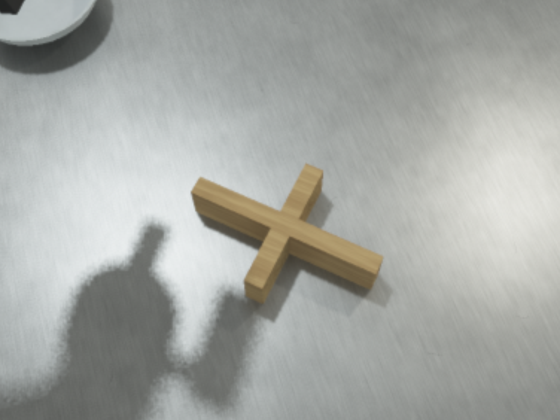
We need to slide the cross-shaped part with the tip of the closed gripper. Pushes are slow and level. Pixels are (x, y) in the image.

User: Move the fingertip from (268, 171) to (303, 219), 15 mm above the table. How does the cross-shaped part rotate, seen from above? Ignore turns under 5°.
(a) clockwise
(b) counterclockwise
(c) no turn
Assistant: a
